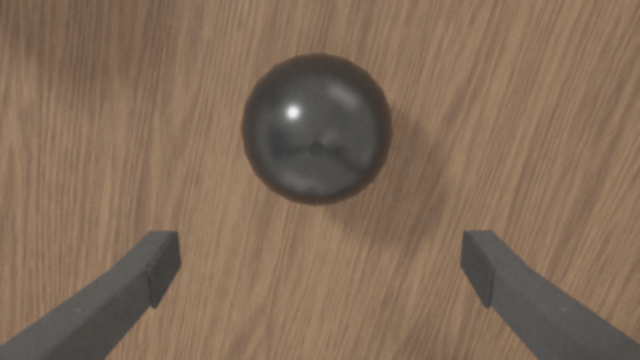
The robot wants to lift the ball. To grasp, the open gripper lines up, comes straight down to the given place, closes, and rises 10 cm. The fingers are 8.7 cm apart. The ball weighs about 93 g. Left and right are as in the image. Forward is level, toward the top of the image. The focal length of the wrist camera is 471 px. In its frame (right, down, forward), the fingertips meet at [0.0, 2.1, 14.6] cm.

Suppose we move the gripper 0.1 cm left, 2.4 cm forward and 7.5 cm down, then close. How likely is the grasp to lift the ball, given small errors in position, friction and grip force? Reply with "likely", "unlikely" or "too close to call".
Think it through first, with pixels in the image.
Open fingertips: [221, 124] and [416, 123]
Their height above the table: 3.2 cm
Way in: clear.
The fingers overlap it by 3.5 cm from their tips.
Width at the pads: 6.6 cm
Once gripped, the pads press on it head-on.
Weight: about 93 g
Center of mass: [317, 130], 0.3 cm horizontally from the middle of where it's gripped
The pads can hold that.
Answer: likely

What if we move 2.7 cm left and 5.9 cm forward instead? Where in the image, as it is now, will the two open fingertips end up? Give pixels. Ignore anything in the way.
[61, 52] and [382, 51]

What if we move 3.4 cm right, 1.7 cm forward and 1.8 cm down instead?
[292, 178] and [552, 177]
